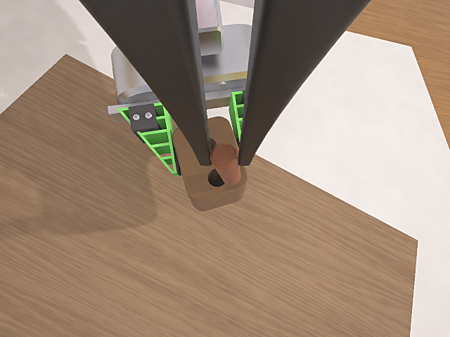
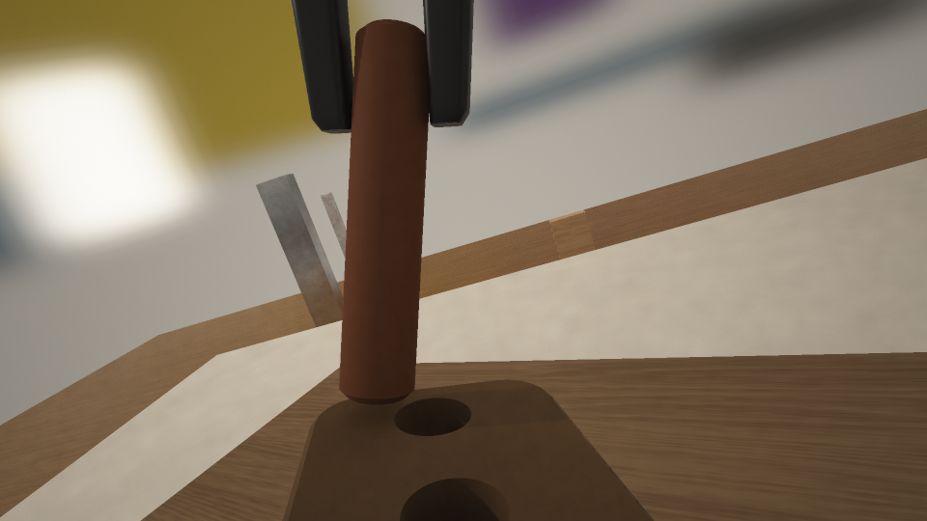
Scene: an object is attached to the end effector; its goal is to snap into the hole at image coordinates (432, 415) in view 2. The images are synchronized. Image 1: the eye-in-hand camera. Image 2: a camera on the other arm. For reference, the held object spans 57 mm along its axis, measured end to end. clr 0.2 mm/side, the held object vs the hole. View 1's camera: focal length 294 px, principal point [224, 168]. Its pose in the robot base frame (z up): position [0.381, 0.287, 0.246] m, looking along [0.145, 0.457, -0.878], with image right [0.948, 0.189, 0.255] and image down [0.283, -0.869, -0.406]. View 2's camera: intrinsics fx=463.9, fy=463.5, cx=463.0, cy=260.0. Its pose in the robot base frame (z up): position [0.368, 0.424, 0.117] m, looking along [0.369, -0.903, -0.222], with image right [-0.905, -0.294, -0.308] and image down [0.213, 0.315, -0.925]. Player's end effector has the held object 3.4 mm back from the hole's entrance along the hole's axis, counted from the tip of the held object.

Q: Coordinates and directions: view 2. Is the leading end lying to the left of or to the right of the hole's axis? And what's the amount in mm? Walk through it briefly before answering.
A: Leading end at [377, 394], hole at [432, 415]
Gap along the axis ≈ 3.4 mm
Pushed straight in, it lands at [378, 414]
Its miss has a component of 54.1 px left
Scale that way ≈ 6.3 px/mm
Offset = 54.1 / 6.3 = 8.6 mm
Final answer: left, 8.6 mm
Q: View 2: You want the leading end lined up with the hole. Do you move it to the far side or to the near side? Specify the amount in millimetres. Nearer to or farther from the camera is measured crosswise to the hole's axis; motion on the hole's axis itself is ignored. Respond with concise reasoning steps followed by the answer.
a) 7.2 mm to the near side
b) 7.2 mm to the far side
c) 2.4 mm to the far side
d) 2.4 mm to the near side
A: View 2: leading end at [377, 394], hole at [432, 415]
View 1: leading end at [231, 176], hole at [217, 177]
Let g be the gap along the axis, d the offset away from view 2's camera, and s the offset to the right in view 2
s ≈ -8.6 mm
In view 2 it looks 3.9 mm out along the axis: 0.89 g + 0.46 d + 0.03 s = 3.9
In view 1 it looks 0.2 mm out along the axis: 0.3 g - 0.94 d - 0.17 s = 0.2
Solving: g = 3.4 mm, d = 2.4 mm
Final answer: d
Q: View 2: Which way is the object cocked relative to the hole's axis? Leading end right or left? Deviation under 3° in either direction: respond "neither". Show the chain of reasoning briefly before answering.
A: Leading end at [377, 394]
50 mm back along its center line: [392, 80]
If it were straight, that would be at [350, 66]
The difference has a component of 40.0 px right
At about 6.75 px/mm, that's 40.0 / 6.75 = 5.9 mm
Its back end leans asin(5.9 / 50) = 7° that way, so its leading end points left
Final answer: left
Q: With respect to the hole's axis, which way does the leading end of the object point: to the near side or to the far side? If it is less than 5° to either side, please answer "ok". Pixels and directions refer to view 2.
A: near side
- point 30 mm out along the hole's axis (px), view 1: [215, 161]
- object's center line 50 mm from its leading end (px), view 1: [224, 159]
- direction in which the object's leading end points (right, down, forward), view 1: [0.08, 0.18, 0.98]
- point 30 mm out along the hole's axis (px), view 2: [421, 227]
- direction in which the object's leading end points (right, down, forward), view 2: [-0.05, 1.00, 0.03]
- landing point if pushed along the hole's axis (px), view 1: [231, 177]
